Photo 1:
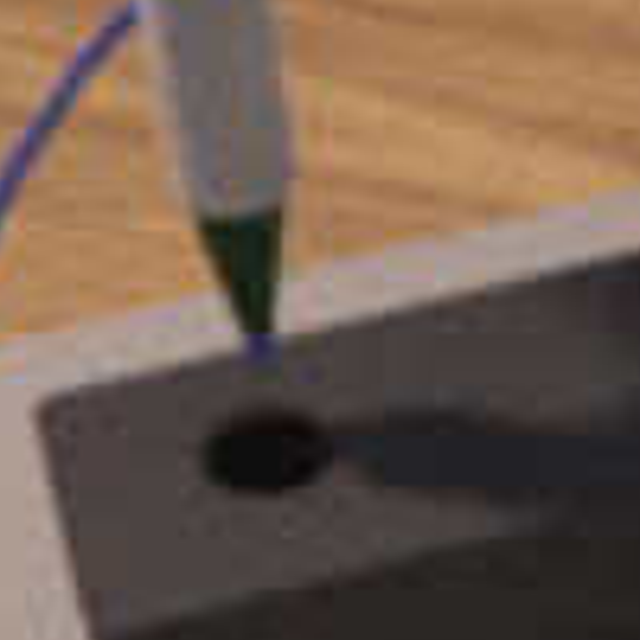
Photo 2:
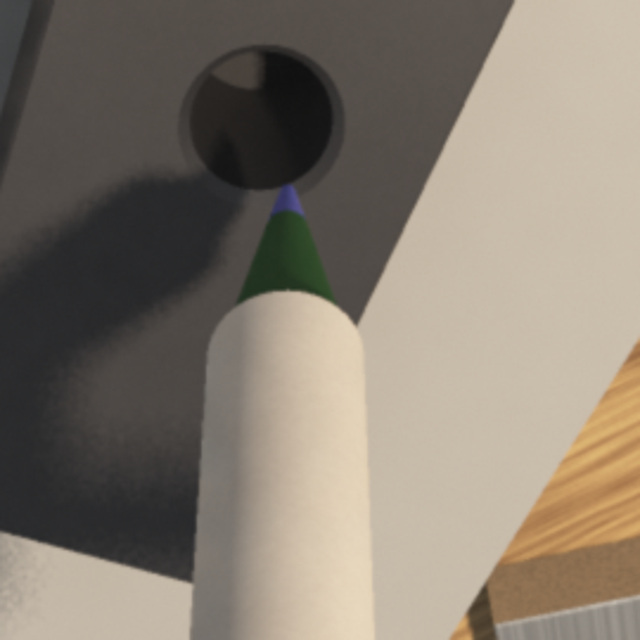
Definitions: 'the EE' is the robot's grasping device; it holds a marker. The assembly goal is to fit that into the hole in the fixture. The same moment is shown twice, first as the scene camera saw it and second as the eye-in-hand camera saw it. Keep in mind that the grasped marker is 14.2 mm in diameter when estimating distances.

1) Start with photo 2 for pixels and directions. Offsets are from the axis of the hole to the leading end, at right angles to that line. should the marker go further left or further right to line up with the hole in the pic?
further left

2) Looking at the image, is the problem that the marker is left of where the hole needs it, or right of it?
It's right of it.

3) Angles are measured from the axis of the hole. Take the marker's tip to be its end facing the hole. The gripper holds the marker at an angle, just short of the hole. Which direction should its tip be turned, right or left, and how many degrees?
Left, 2 degrees

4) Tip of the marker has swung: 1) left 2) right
2

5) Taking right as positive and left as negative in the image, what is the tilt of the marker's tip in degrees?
2°

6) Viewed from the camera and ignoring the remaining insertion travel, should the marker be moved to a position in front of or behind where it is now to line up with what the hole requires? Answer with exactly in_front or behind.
in_front

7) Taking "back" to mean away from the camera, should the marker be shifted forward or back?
forward
